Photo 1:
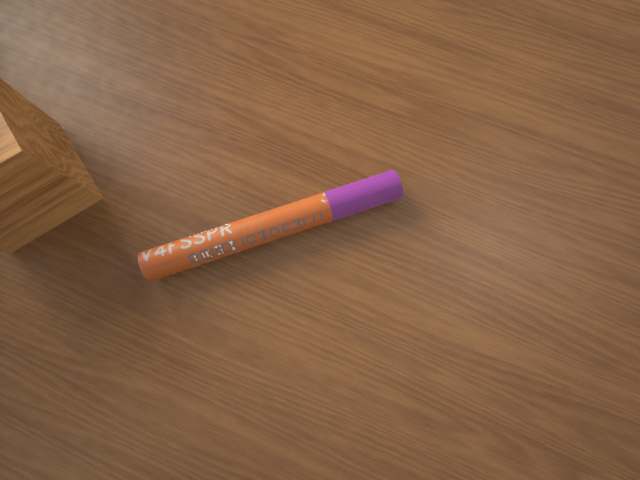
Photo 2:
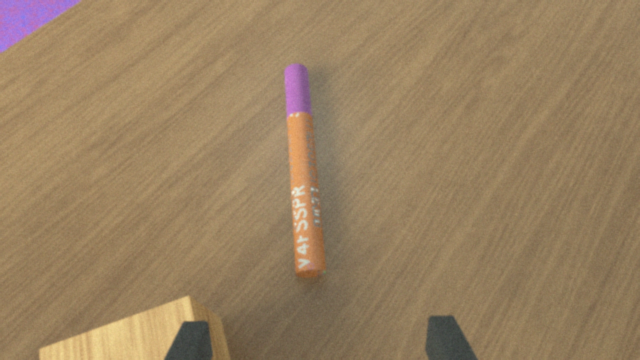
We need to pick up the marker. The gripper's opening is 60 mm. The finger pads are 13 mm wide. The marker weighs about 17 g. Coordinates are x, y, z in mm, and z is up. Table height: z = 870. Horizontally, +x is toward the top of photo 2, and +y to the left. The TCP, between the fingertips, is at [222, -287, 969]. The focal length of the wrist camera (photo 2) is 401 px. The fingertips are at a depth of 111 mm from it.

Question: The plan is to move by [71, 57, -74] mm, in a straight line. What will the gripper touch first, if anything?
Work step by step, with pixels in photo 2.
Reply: Path of the gripper's tip: [319, 336] to [210, 208]
Height above the table: 99 mm to 26 mm
Nothing is in the way.
Answer: Nothing
